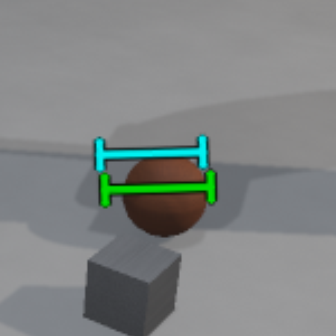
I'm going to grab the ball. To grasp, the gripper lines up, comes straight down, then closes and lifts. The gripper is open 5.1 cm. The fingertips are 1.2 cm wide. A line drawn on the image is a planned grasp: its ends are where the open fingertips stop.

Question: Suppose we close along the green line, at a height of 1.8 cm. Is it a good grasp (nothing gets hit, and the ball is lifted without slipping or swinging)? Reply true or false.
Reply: true
